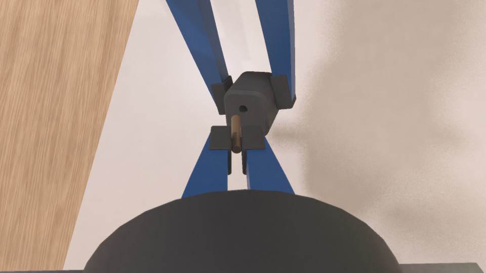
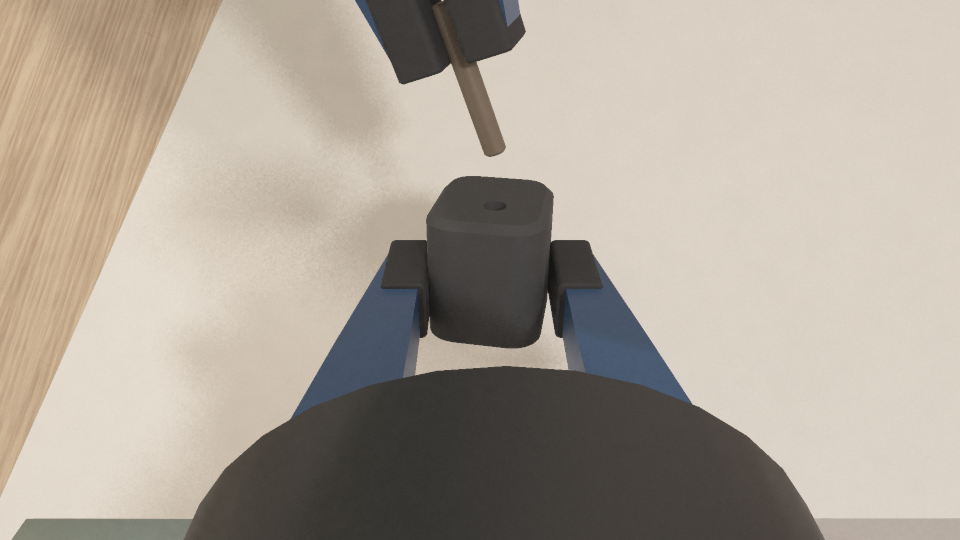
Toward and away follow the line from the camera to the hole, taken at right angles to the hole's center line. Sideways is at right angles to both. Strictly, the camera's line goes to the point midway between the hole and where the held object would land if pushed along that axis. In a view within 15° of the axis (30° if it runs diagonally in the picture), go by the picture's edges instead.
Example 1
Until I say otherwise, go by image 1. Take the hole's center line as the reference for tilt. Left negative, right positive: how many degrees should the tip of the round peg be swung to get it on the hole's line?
15°
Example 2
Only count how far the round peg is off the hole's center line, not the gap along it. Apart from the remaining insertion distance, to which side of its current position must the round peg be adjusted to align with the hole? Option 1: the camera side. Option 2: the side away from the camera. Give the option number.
2
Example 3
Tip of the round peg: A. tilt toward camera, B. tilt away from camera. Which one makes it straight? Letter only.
A
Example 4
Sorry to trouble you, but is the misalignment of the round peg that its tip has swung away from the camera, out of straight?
Yes
